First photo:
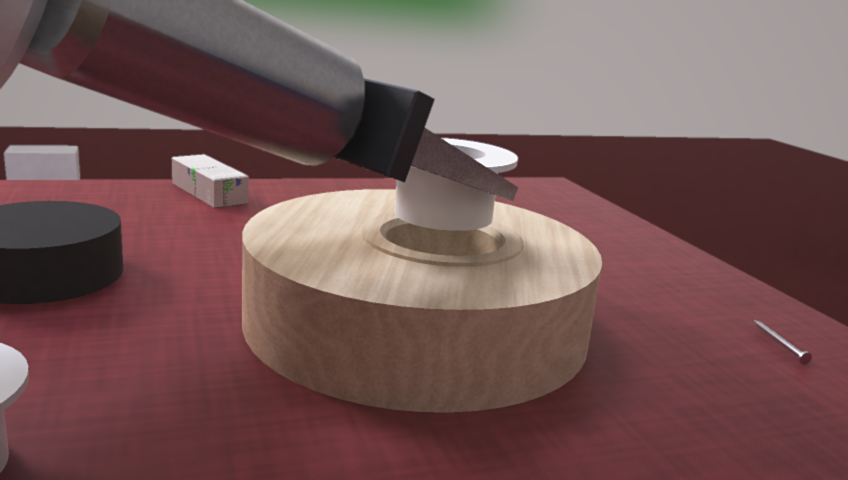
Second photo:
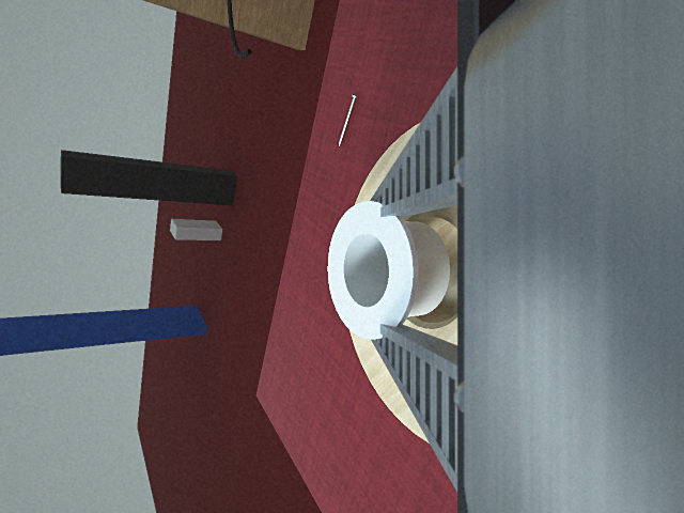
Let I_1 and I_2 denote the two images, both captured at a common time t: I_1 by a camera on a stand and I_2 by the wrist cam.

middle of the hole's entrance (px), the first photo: (442, 233)
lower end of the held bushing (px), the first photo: (443, 215)
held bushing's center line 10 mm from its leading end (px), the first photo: (446, 185)
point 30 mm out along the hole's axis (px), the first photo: (451, 143)
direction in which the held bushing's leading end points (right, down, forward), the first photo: [-0.08, 0.95, 0.31]
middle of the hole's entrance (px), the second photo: (425, 270)
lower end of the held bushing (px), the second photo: (413, 268)
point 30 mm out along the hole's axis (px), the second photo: (356, 271)
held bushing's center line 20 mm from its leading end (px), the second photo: (367, 269)
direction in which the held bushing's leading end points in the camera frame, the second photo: [0.82, -0.01, 0.57]
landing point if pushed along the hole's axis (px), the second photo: (427, 268)
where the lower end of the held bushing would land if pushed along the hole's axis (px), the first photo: (441, 234)

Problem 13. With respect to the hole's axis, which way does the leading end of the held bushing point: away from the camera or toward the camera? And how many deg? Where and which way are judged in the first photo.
toward, 1°

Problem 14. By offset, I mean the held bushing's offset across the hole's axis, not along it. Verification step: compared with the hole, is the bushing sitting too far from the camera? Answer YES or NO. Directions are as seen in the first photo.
NO
